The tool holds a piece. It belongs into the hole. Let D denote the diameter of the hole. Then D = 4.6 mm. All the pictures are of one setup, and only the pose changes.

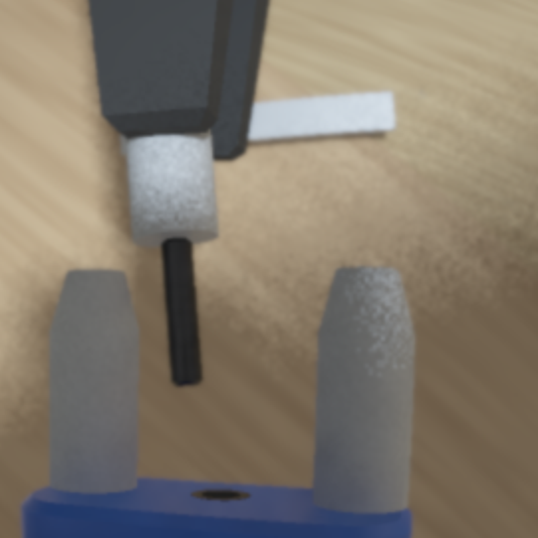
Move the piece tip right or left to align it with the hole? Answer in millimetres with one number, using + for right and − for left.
+4.2
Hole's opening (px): (220, 495)

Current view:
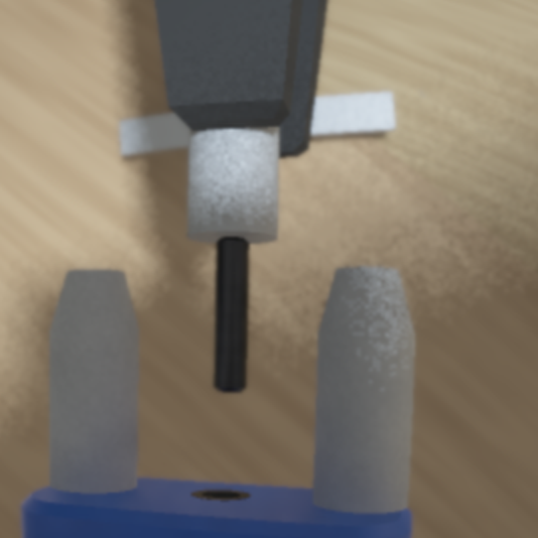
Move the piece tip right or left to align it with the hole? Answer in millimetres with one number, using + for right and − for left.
-0.7
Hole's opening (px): (220, 495)

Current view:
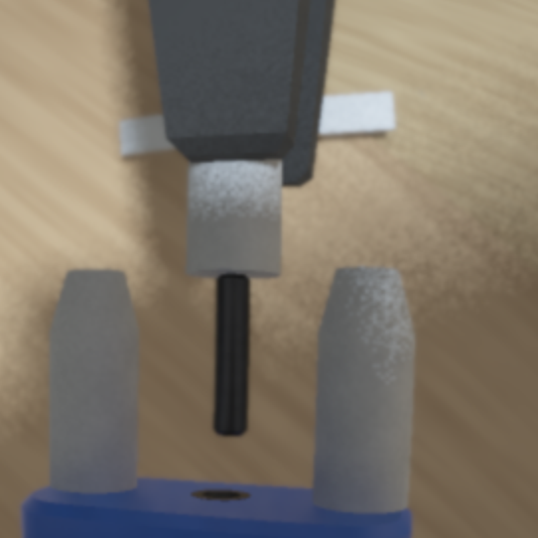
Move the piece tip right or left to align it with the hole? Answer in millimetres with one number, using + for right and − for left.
-0.9
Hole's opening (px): (220, 495)

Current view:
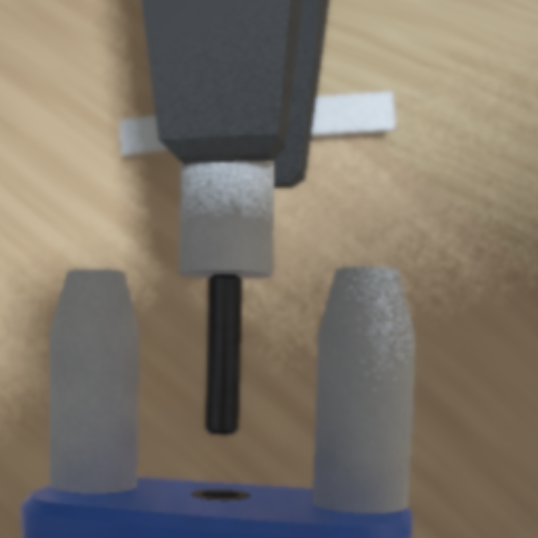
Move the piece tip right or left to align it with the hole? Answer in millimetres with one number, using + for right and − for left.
+0.1
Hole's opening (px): (220, 495)
